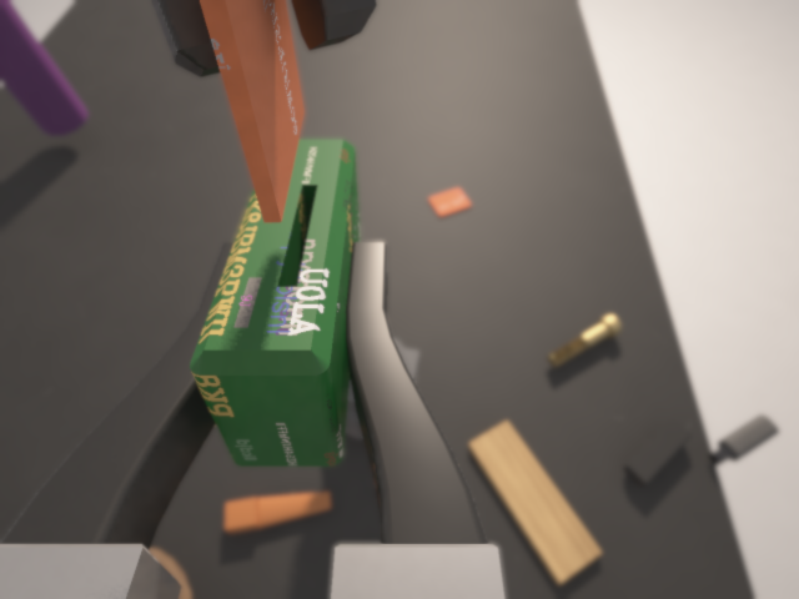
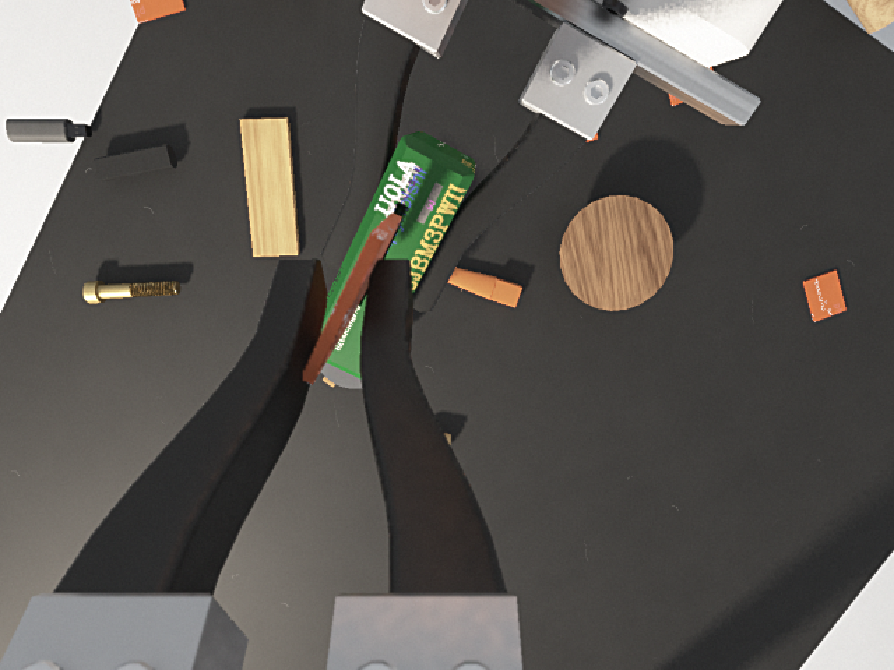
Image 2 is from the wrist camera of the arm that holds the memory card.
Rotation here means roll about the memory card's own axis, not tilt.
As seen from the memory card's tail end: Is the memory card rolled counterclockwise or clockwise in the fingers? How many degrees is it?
Clockwise, 28°

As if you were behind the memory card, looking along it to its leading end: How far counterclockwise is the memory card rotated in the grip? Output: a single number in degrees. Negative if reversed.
-28
